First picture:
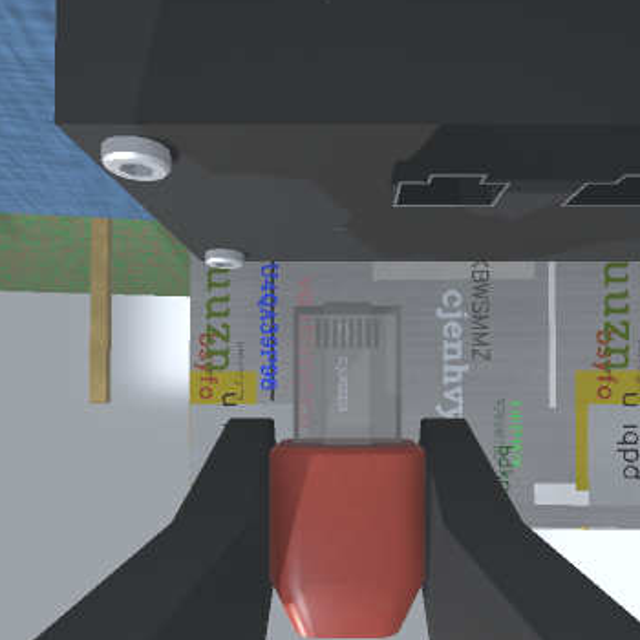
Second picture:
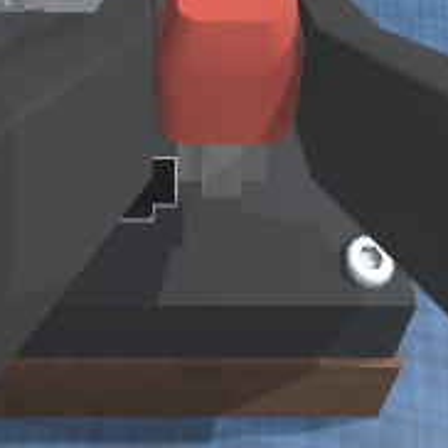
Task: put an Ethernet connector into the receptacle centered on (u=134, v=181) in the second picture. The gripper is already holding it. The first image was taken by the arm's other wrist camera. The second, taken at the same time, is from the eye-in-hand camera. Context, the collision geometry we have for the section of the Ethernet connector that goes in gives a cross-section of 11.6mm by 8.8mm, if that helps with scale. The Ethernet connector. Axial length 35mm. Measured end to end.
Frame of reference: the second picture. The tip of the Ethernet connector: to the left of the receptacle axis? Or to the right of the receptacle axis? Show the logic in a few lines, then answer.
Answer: Tip at (219, 159), receptacle at (134, 181)
Gap along the axis ≈ 15.1 mm
Pushed straight in, it lands at (216, 213)
Its miss has a component of 81.5 px to the right
Scale that way ≈ 6.57 px/mm
Offset = 81.5 / 6.57 = 12.4 mm
So: Right

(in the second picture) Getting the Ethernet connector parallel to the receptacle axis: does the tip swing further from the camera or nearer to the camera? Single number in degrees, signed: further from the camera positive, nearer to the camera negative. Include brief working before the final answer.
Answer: Tip at (219, 159)
30 mm back along its center line: (227, 15)
If it were straight, that would be at (227, 15)
The difference has a component of 0.0 px nearer to the camera
At about 6.91 px/mm, that's 0.0 / 6.91 = 0.0 mm
Its back end leans asin(0.0 / 30) = 0° that way
So: 0

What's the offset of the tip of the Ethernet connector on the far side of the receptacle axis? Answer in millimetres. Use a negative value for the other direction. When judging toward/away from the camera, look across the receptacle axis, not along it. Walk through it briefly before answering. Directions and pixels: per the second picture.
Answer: The second picture: tip at (219, 159), receptacle at (134, 181)
The first picture: tip at (347, 310), receptacle at (448, 194)
Let g be the gap along the axis, d the offset away from the second picture's camera, and s the offset to the right in the second picture
s ≈ 12.4 mm
In the second picture it looks 1.6 mm out along the axis: 0.48 g + 0.87 d - 0.09 s = 1.6
In the first picture it looks 11.7 mm out along the axis: 0.94 g + 0.34 d - 0.06 s = 11.7
Solving: g = 15.1 mm, d = -5.2 mm
So: -5.2
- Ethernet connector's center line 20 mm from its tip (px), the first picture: (347, 486)
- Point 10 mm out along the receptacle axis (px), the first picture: (448, 275)
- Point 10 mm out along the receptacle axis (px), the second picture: (131, 145)
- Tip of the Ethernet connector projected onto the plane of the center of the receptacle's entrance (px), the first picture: (347, 178)

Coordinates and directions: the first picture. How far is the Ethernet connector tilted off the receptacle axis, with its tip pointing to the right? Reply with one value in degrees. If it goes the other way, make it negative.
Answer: 0

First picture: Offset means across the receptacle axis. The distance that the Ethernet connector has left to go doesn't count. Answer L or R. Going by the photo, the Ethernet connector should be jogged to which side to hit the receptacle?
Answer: R

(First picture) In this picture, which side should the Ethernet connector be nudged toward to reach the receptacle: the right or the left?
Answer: It should be nudged toward the right.
